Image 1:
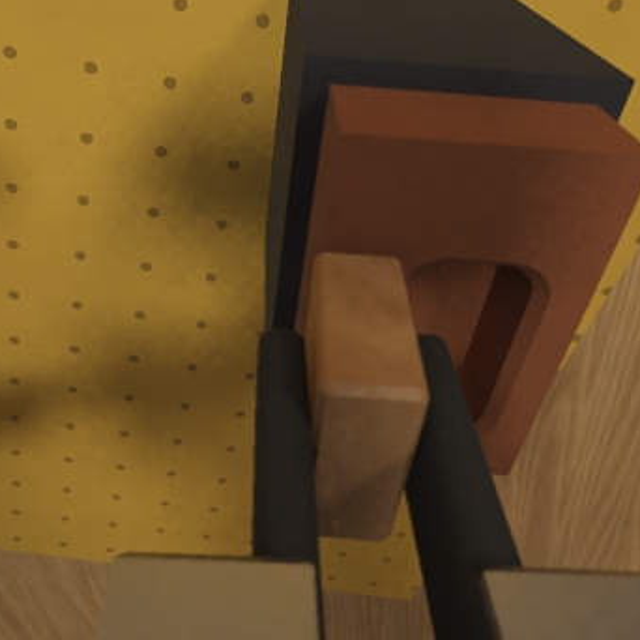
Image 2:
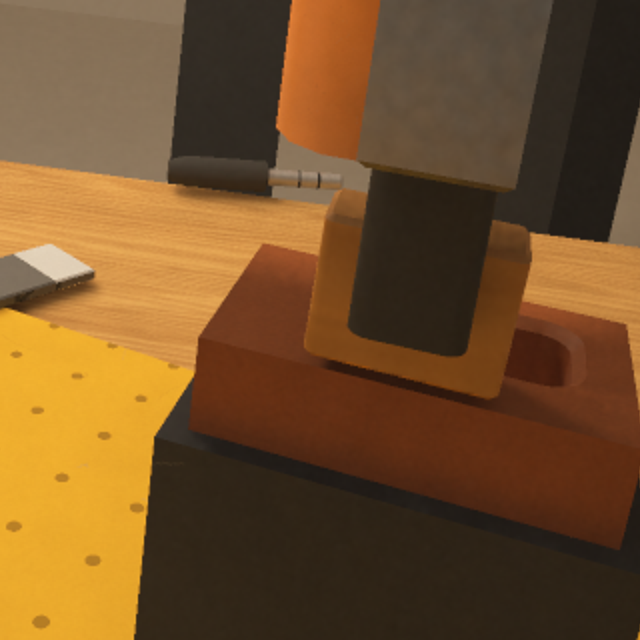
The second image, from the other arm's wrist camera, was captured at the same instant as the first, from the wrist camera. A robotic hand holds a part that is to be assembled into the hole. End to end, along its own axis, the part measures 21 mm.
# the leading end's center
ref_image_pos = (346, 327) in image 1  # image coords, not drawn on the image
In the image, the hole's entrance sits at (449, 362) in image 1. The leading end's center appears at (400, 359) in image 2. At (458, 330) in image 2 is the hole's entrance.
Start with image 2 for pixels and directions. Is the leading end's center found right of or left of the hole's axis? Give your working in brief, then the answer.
Leading end at (400, 359), hole at (458, 330)
Gap along the axis ≈ 1.7 mm
Pushed straight in, it lands at (399, 370)
Its miss has a component of 51.2 px left
Scale that way ≈ 7.18 px/mm
Offset = 51.2 / 7.18 = 7.1 mm
=> Left
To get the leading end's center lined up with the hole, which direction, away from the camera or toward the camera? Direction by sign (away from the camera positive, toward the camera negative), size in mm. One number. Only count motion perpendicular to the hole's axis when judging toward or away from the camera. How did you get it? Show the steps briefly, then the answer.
Image 2: leading end at (400, 359), hole at (458, 330)
Image 1: leading end at (346, 327), hole at (449, 362)
Let g be the gap along the axis, d the offset away from image 2's camera, and s the offset to the right in image 2
s ≈ -7.1 mm
In image 2 it looks -5.6 mm out along the axis: 0.9 g + 0.44 d + 0.01 s = -5.6
In image 1 it looks -11.4 mm across the axis (right is positive): 0.91 d - 0.43 s = -11.4
Solving: g = 1.6 mm, d = -15.9 mm
=> +15.9
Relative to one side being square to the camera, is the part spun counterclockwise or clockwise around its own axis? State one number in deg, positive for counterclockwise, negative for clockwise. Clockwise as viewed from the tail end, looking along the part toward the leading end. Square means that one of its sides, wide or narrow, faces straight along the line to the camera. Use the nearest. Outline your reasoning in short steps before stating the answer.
Across its leading end, its midline runs from (313, 337) to (491, 381)
Square to the camera, that would run from (313, 337) to (491, 382)
So it's rolled about 1° counterclockwise
=> +1
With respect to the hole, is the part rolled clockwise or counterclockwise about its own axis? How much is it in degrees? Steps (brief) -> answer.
Across its leading end, its midline runs from (313, 337) to (491, 381)
Matched to the hole, that would run from (314, 335) to (491, 383)
So it's rolled about 2° counterclockwise
=> Counterclockwise, 2°
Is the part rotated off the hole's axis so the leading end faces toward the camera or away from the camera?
Away
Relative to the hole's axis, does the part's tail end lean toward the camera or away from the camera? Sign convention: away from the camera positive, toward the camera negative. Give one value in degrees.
-3
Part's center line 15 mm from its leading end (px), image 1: (353, 423)
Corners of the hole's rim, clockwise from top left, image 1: (412, 265), (547, 275), (479, 440), (368, 433)
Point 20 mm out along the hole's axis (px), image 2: (481, 207)
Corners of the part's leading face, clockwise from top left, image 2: (318, 322), (492, 364), (491, 400), (307, 353)
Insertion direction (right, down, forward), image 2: [-0.10, 0.95, 0.29]
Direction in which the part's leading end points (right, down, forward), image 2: [-0.11, 0.93, 0.34]
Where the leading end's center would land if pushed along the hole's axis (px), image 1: (344, 318)
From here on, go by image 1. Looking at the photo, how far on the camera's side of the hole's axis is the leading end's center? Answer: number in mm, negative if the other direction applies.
+12.2
